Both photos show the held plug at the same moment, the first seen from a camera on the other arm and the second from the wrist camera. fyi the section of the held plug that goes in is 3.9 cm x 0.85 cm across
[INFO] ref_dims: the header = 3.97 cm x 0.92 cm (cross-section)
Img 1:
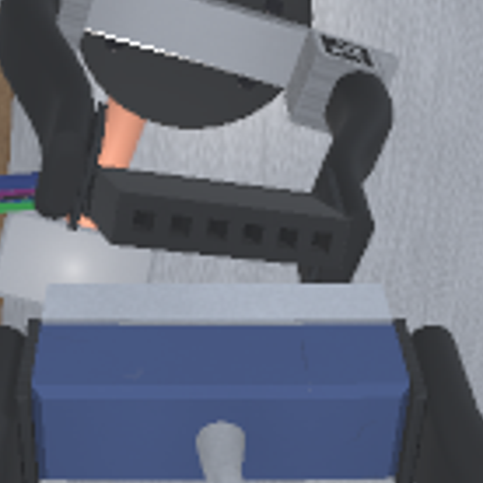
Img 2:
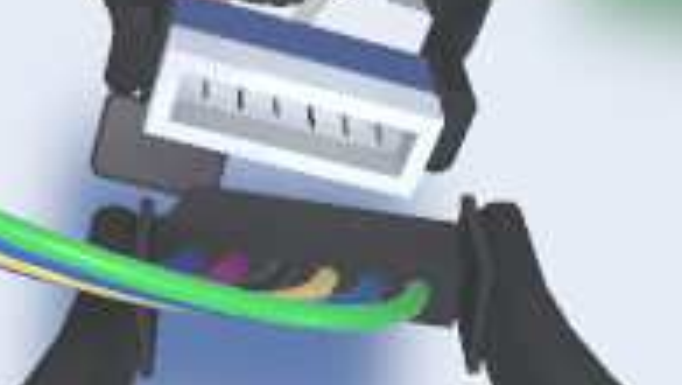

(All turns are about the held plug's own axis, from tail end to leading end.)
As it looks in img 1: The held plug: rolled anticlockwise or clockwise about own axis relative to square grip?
Anticlockwise
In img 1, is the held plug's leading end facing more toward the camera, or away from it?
Toward
